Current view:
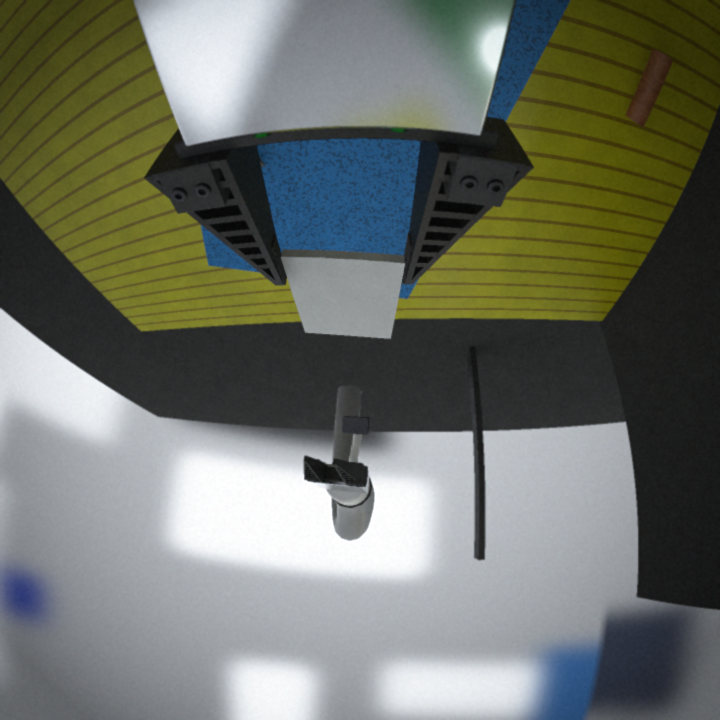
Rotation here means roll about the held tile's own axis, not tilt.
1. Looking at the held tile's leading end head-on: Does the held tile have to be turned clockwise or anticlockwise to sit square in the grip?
clockwise
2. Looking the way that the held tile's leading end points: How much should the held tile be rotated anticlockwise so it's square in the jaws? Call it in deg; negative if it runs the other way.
5
